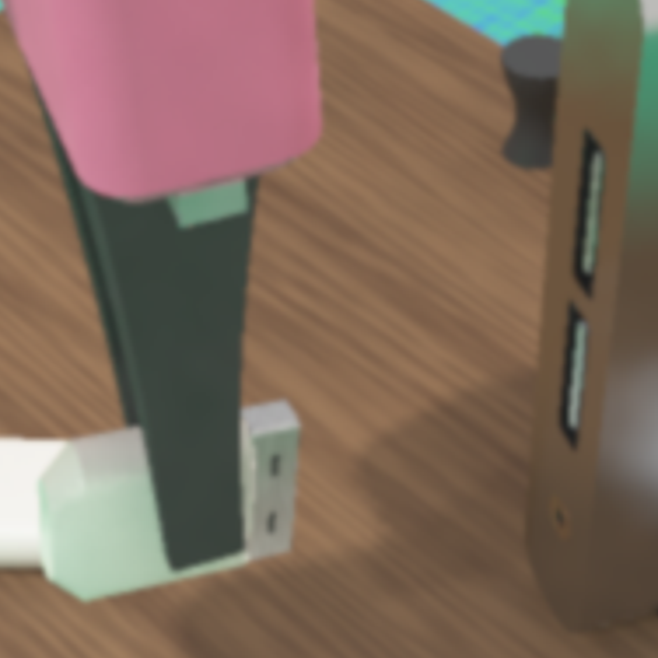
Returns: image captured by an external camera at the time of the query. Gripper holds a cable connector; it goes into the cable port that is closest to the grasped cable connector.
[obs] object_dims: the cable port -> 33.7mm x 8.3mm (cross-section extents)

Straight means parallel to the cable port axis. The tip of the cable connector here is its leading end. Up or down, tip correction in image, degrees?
Up 3°

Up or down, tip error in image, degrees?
Down 3°

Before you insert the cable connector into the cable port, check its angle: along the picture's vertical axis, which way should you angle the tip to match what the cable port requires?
Up

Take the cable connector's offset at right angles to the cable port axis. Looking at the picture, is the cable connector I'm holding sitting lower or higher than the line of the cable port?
lower

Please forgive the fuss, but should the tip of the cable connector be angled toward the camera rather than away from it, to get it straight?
Yes

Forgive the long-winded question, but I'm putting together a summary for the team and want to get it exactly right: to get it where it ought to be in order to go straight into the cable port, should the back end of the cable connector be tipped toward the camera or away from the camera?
Away

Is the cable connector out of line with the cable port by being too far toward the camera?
Yes

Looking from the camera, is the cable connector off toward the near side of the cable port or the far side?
Near side
